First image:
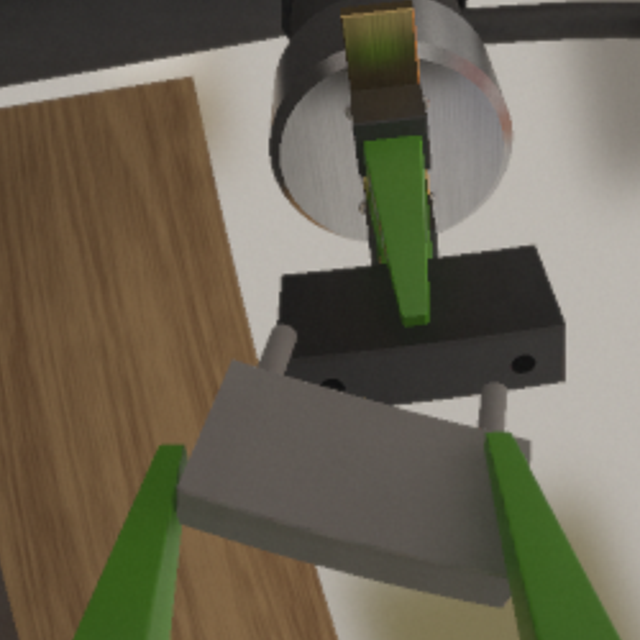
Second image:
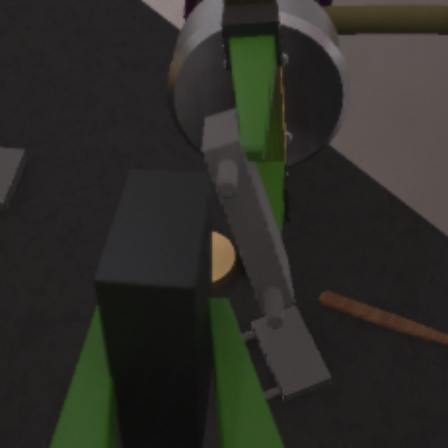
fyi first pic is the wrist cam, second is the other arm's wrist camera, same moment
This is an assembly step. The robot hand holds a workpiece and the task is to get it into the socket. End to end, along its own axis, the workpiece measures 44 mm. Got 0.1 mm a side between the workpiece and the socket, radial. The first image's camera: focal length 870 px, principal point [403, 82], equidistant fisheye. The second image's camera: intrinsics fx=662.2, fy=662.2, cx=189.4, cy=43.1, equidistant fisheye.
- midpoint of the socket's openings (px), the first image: [428, 377]
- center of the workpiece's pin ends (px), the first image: [390, 362]
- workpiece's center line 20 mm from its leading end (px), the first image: [371, 442]
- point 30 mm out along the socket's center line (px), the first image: [443, 481]
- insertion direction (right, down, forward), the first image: [-0.07, -0.36, 0.93]
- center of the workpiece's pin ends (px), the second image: [253, 260]
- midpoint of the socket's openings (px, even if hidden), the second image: [174, 275]
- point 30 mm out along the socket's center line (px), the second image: [189, 196]
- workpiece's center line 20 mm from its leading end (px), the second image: [250, 224]
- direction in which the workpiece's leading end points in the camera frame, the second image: [-0.05, 0.19, -0.98]
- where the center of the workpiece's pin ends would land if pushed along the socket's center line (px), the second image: [251, 301]
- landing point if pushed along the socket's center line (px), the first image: [385, 317]
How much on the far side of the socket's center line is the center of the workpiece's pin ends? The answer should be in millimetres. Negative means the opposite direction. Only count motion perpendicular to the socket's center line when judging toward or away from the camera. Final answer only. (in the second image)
6
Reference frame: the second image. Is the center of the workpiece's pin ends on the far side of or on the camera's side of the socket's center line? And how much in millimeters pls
6 mm to the far side
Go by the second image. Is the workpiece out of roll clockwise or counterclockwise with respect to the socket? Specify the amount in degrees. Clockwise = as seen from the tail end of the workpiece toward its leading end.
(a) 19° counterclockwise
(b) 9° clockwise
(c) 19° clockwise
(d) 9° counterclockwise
c
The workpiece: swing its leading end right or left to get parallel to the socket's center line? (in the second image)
left
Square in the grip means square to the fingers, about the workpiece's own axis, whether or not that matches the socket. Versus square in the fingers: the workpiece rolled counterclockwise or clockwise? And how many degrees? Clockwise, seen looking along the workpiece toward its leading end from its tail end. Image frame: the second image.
13° clockwise
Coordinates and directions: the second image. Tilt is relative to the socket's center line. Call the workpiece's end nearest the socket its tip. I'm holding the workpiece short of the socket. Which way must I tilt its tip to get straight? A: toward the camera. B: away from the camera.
B
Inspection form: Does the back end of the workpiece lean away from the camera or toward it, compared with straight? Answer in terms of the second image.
The back end leans 13° away from the camera.
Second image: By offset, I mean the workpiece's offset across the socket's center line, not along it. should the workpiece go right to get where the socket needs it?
no
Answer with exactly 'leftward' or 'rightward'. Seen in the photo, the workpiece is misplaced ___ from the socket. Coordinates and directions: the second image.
rightward
